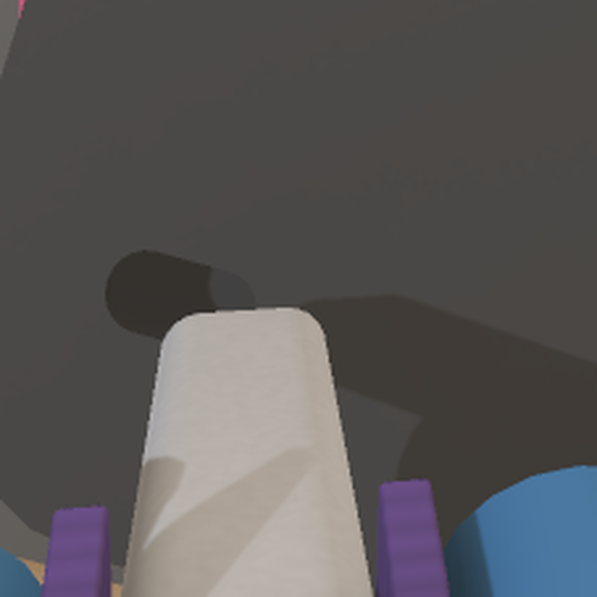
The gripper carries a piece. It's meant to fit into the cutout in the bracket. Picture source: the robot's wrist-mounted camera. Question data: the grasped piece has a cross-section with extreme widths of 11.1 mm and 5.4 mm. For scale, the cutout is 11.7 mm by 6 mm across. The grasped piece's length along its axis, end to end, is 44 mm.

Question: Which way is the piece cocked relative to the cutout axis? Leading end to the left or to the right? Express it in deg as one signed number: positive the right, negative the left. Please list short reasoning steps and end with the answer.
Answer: Leading end at (243, 351)
20 mm back along its center line: (245, 488)
If it were straight, that would be at (226, 495)
The difference has a component of 16.8 px to the right
At about 19.08 px/mm, that's 16.8 / 19.08 = 0.9 mm
Its rear end leans asin(0.9 / 20) = 3° that way, so its leading end points to the left
Answer: -3

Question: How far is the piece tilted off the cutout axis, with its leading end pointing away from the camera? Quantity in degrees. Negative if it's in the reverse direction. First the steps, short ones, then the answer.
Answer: If it were straight, the piece would be seen about 20° from end-on
It's seen about 19° from end-on
Its rear end leans 20 - 19 = 1° nearer to the camera, so its leading end points further from the camera
Answer: +1

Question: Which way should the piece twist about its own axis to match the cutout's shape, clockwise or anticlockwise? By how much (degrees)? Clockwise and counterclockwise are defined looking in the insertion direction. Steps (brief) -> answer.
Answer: Across its leading end, its midline runs from (167, 356) to (318, 345)
Matched to the cutout, that would run from (171, 332) to (315, 369)
So it's rolled about 17° anticlockwise
Answer: clockwise, 17°

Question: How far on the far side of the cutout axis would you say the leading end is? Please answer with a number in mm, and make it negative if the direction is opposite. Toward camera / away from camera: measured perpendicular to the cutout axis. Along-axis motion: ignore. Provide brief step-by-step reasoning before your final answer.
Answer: Leading end at (243, 351), cutout at (181, 301)
Gap along the axis ≈ 11.9 mm
Pushed straight in, it lands at (250, 292)
Its miss has a component of 21.1 px nearer to the camera
Scale that way ≈ 13.96 px/mm
Offset = 21.1 / 13.96 = 1.5 mm
Answer: -1.5
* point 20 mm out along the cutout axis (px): (150, 413)
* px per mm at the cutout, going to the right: 13.1
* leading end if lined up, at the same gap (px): (164, 361)
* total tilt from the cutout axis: 3°
